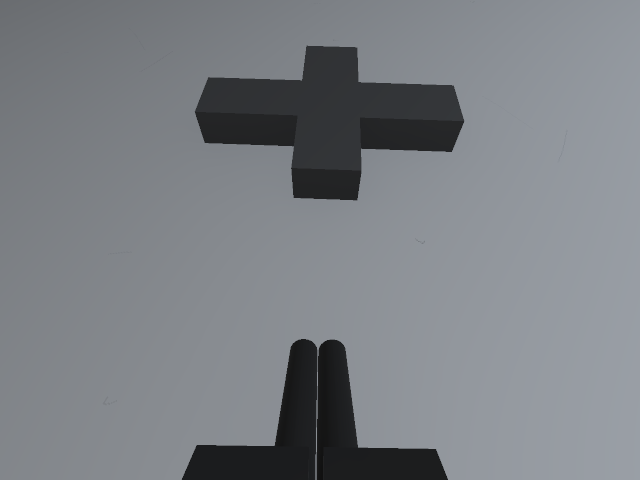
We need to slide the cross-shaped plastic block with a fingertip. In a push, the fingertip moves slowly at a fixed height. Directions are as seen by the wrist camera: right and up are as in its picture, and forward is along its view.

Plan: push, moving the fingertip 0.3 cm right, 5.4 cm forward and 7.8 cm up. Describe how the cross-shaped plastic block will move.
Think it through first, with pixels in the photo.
The push goes from (317, 363) to (325, 139).
In the photo, it goes mostly up.
The center of mass is at (328, 114). Projected to the push's height, it's at (329, 106).
The push's line passes through the center of mass.
Pushing up, through the center of mass, slides it with almost no turn.
Answer: It slides along with almost no turn.
